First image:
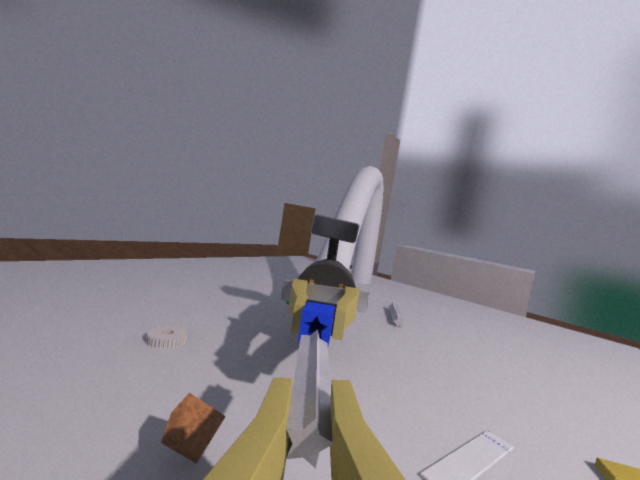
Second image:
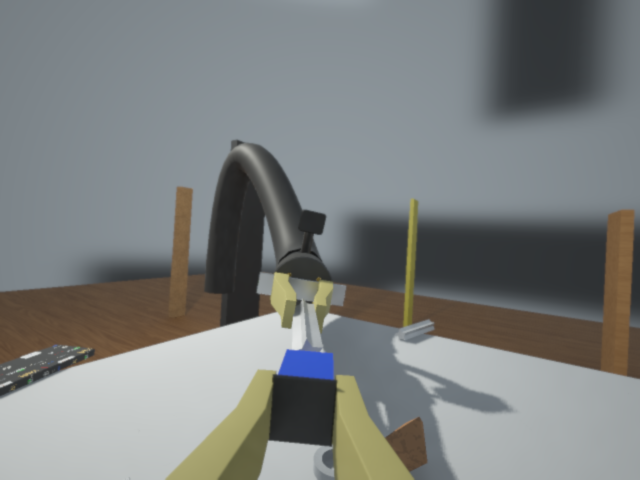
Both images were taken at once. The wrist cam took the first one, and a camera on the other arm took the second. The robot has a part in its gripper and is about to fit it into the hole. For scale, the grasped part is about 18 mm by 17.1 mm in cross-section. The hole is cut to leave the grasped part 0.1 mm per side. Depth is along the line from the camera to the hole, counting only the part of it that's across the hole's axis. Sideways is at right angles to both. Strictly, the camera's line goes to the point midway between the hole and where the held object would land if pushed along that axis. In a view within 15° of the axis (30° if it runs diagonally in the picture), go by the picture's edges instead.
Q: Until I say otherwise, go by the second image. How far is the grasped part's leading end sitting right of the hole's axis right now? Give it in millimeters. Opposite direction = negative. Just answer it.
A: -1.8
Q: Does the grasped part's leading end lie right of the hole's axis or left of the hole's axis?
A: Left
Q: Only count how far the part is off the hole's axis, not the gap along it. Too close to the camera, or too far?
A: Too far.
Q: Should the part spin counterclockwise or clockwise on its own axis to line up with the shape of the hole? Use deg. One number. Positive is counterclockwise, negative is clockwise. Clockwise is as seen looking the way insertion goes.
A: 10
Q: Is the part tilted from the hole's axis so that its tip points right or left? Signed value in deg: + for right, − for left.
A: 7
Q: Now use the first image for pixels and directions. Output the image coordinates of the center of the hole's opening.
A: (315, 328)
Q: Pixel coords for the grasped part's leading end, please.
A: (312, 343)
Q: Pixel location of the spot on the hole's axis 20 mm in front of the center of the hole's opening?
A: (311, 337)
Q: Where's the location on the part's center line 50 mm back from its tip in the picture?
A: (310, 380)
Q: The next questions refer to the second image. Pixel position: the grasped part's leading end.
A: (307, 354)
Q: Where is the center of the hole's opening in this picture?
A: (307, 375)
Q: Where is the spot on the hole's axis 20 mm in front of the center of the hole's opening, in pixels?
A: (310, 357)
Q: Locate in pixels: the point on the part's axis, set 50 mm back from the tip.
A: (305, 325)
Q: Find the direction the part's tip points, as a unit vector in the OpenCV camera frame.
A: [0.09, 0.04, -1.00]
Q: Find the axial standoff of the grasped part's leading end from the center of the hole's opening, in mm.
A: 26.6 mm
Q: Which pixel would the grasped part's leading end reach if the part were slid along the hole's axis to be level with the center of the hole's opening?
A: (303, 377)
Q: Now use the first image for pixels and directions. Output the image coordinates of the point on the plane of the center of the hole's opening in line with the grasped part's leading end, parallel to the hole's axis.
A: (317, 330)
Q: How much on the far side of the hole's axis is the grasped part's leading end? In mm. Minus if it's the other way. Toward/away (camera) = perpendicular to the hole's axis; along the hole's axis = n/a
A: 0.9
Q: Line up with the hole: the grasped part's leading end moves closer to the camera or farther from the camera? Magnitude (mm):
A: Closer, 0.9 mm
